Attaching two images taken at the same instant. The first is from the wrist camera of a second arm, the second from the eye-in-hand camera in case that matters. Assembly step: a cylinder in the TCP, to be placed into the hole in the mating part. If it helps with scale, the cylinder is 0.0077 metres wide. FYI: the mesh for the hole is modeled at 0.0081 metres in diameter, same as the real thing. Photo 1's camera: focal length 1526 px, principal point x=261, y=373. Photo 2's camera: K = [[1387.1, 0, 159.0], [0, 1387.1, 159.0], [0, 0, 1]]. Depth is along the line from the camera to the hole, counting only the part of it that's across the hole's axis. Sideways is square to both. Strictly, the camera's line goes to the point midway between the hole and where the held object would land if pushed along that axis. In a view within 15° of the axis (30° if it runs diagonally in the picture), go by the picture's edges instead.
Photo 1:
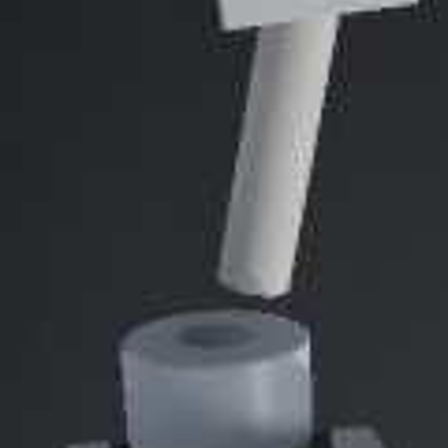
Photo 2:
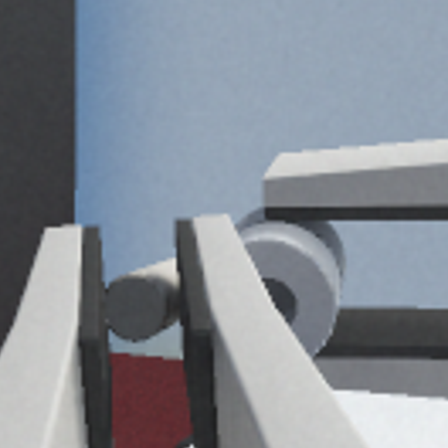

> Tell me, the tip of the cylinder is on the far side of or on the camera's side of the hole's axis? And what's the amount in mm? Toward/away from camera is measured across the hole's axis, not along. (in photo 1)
far side, 10 mm
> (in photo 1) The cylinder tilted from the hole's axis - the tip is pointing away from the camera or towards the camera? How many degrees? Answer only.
away, 1 degree
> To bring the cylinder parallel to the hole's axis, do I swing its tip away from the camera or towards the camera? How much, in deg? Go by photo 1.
towards, 1 degree
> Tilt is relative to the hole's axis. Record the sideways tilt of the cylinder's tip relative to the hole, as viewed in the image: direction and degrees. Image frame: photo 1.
Left, 12°
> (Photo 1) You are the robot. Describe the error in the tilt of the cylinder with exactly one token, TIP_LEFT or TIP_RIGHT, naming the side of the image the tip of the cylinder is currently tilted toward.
TIP_LEFT
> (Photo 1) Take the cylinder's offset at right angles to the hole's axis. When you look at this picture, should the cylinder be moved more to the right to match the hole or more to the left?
left
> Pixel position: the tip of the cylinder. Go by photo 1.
x=252, y=286
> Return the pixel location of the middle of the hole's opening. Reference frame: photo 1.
x=215, y=336
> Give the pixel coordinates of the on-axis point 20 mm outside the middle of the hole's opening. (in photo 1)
x=204, y=137
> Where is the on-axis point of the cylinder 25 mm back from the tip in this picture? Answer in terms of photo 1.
x=293, y=51
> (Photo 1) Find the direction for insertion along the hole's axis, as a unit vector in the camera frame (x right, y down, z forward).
[0.04, 0.95, 0.32]
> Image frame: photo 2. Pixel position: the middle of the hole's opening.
x=268, y=306
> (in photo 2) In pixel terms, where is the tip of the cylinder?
x=191, y=281
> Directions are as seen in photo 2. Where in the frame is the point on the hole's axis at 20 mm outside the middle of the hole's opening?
x=250, y=354
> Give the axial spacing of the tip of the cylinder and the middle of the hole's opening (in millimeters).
2 mm
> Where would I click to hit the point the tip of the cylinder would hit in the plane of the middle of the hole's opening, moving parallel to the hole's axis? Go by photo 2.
x=194, y=277
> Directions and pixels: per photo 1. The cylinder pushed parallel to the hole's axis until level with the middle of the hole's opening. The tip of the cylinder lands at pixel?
x=253, y=305
